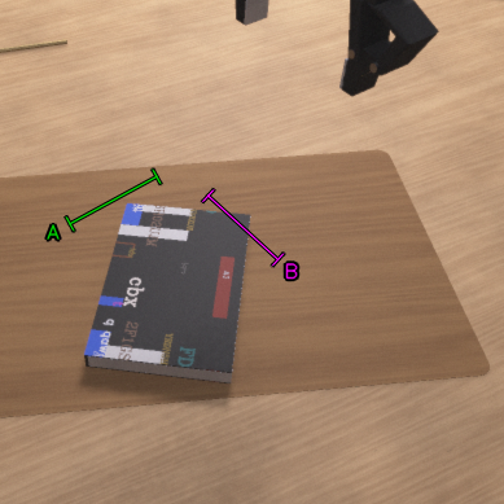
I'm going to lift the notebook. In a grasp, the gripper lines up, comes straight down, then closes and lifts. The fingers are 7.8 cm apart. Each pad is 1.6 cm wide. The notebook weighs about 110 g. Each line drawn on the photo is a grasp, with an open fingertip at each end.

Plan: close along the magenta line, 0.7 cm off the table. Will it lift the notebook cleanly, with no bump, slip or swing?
No
